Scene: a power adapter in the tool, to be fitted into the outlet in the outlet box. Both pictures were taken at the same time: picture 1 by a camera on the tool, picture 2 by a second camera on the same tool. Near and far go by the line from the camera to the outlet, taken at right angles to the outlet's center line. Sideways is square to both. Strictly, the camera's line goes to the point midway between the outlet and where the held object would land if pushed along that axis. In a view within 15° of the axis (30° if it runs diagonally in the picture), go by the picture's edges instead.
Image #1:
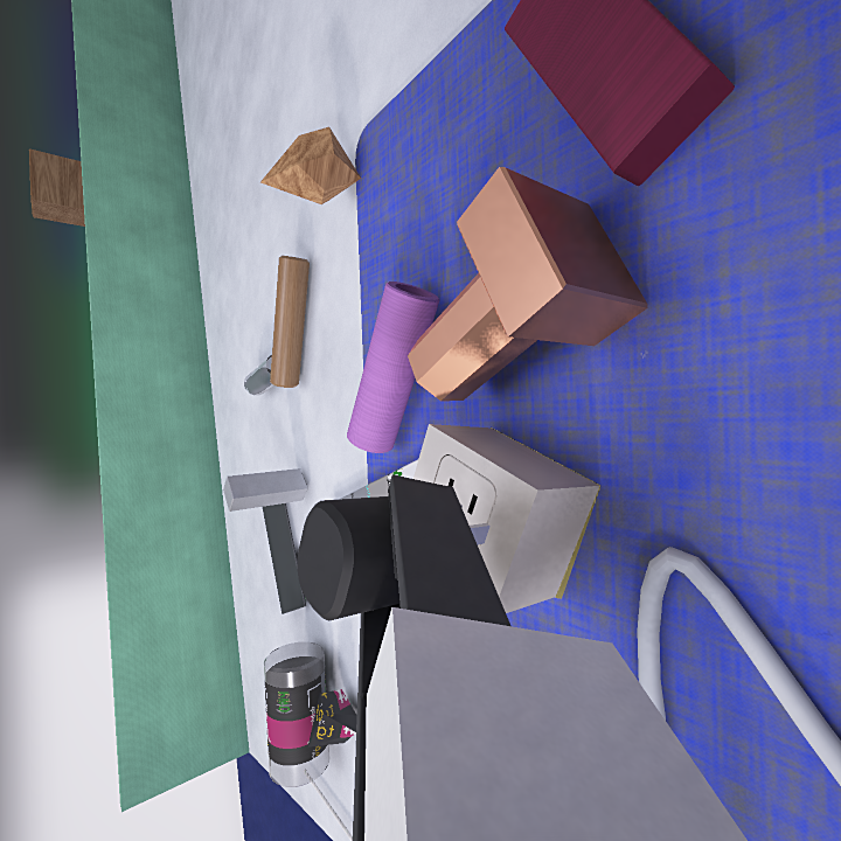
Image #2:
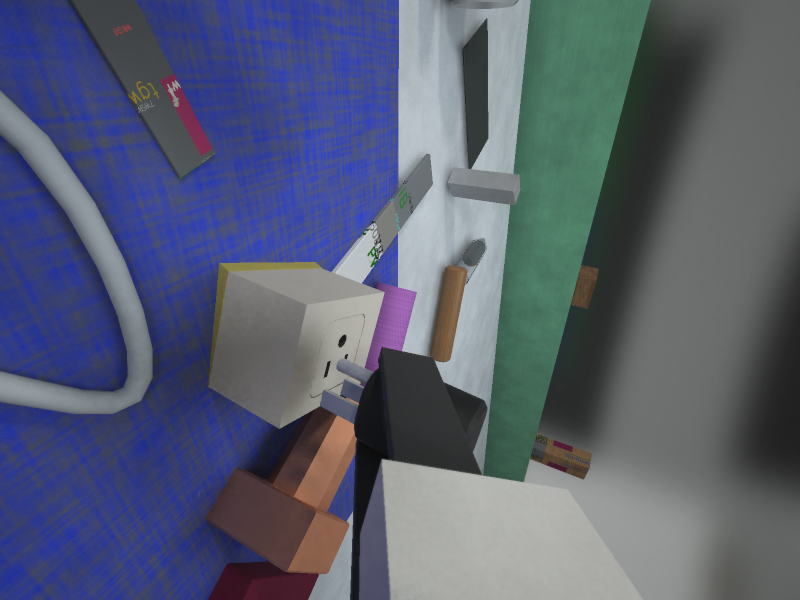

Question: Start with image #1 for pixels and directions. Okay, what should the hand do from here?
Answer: Move the power adapter 9.8 mm toward the top of the picture and 15.0 mm to the far side. Then push it straight in.
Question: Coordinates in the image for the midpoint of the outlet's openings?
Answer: [456, 508]
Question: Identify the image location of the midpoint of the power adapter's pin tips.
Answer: [467, 536]
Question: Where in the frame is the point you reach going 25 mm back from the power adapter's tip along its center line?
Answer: [406, 546]
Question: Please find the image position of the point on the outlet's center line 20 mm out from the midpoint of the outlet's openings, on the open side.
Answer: [414, 512]
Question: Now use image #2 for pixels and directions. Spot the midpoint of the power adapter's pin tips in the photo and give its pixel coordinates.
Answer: [335, 378]
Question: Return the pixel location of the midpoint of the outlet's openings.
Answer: [339, 354]
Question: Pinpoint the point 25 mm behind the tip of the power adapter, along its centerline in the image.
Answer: [395, 408]
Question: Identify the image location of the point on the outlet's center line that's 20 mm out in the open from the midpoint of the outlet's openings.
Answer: [380, 373]
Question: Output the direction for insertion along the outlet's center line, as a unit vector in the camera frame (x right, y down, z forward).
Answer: [-0.87, -0.33, 0.36]
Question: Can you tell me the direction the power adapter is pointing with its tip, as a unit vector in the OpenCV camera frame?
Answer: [-0.87, -0.33, 0.36]
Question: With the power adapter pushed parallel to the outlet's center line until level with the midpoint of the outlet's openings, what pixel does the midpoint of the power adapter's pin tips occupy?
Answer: [311, 366]
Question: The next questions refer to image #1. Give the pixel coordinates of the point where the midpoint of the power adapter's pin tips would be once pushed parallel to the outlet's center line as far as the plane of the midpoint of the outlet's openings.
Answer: [491, 533]
